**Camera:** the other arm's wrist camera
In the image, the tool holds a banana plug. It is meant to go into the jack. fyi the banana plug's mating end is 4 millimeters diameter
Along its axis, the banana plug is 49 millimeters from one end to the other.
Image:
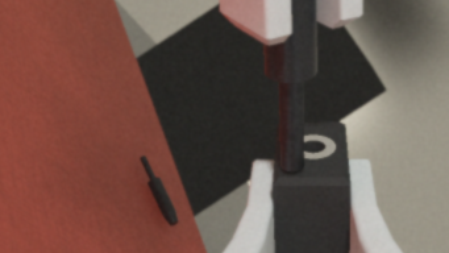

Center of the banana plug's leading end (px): (292, 168)
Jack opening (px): (313, 146)
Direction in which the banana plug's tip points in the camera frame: [0.00, 0.91, 0.40]
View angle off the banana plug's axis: 57.5°
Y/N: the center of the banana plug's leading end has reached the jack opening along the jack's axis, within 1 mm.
Yes
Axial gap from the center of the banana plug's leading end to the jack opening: 0.4 mm
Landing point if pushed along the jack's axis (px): (292, 170)
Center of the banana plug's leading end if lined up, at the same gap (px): (313, 144)
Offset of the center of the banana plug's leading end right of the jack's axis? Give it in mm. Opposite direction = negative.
-3.6
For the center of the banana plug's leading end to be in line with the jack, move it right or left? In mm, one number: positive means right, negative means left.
3.6
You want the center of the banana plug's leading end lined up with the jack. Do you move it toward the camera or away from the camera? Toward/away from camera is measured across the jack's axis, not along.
Away
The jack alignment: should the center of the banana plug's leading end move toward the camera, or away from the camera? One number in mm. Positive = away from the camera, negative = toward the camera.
7.6
